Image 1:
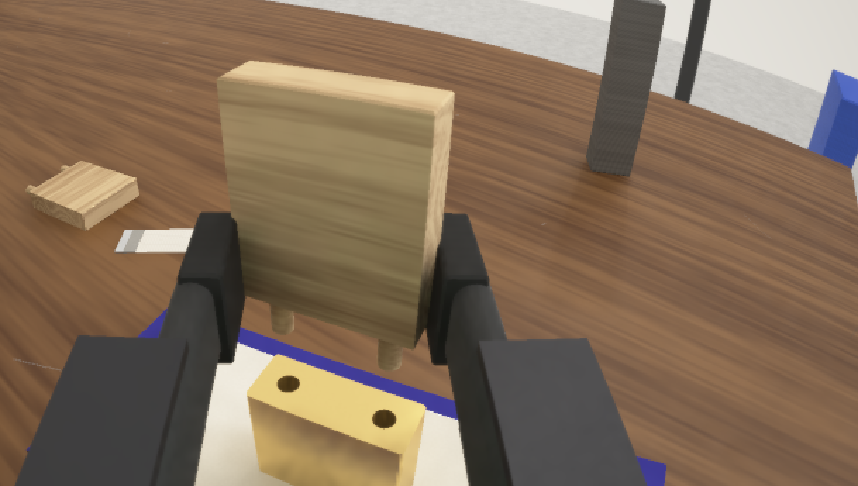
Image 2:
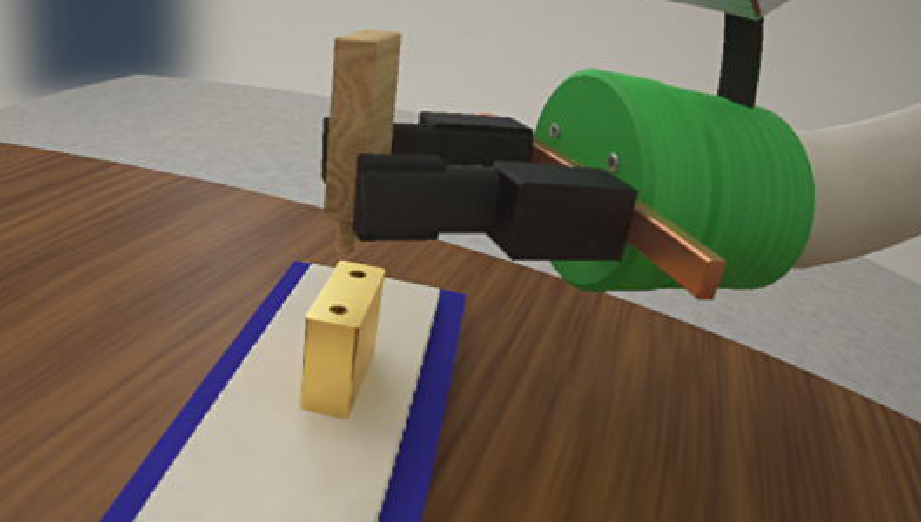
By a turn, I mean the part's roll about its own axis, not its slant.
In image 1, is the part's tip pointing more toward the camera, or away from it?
Away

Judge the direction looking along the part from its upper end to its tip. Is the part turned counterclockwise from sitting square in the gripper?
No

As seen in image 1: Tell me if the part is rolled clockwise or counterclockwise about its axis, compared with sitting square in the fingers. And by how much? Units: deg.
Clockwise, 26°

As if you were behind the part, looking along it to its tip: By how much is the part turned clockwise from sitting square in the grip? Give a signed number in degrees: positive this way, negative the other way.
26

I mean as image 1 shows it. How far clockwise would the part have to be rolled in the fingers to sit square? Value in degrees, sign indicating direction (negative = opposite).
-26

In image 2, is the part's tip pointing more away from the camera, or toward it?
Away
